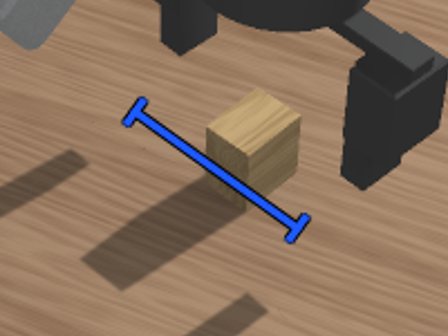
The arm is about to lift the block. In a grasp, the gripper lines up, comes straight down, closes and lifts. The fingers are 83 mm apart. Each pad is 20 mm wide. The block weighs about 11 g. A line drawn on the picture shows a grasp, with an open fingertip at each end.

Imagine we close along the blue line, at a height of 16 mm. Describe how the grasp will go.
It's held firmly, and lifts cleanly.
